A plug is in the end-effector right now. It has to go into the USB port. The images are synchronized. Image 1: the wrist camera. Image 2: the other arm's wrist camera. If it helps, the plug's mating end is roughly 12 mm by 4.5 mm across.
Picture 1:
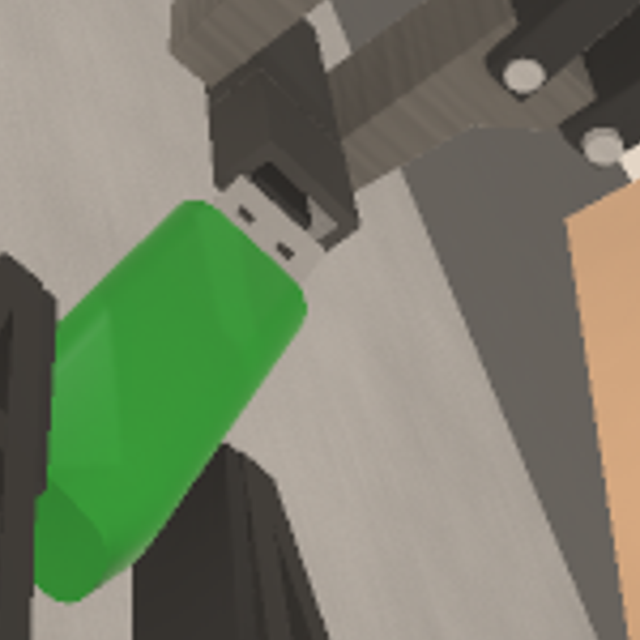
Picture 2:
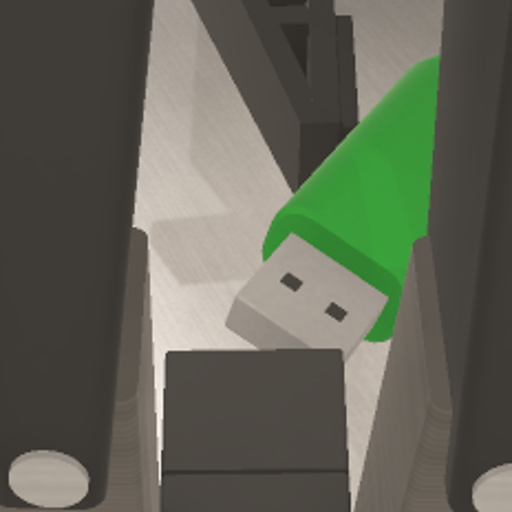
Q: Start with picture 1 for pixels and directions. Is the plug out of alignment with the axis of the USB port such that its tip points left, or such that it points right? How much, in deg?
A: 24° right
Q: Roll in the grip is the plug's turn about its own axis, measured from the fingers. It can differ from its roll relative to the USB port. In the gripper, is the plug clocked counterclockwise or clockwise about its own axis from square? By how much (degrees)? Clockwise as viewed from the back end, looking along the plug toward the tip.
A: 20° counterclockwise
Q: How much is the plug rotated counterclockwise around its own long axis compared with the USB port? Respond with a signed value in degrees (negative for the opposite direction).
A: 17
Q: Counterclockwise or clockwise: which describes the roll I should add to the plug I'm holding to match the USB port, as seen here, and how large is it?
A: Clockwise, 17°.
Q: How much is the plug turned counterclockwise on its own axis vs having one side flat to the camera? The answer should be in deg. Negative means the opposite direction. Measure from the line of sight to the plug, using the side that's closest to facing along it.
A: 2
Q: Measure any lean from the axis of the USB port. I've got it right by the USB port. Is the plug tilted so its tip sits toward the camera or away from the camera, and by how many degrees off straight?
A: Tip away from the camera, 19°
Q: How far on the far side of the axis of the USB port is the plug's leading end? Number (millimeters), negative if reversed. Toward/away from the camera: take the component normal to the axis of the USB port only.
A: -2
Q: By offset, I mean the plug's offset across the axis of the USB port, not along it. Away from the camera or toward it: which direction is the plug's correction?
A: Away from the camera.
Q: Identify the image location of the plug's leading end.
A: (273, 224)
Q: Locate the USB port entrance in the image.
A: (288, 204)
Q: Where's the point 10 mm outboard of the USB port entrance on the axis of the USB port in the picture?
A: (298, 268)
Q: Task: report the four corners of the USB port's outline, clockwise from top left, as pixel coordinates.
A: (236, 184), (268, 160), (338, 225), (306, 248)
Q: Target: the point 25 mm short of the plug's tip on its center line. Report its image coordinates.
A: (177, 336)
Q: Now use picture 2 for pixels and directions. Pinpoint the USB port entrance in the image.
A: (254, 381)
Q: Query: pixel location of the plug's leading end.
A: (280, 345)
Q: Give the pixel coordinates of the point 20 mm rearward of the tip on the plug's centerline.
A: (365, 239)
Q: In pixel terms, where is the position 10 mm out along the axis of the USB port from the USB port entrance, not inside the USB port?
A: (253, 299)
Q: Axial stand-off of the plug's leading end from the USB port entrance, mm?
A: 5 mm
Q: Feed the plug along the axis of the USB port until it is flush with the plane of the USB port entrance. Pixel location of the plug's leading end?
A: (280, 385)
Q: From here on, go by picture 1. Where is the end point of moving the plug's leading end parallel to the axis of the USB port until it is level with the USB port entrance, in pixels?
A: (268, 194)
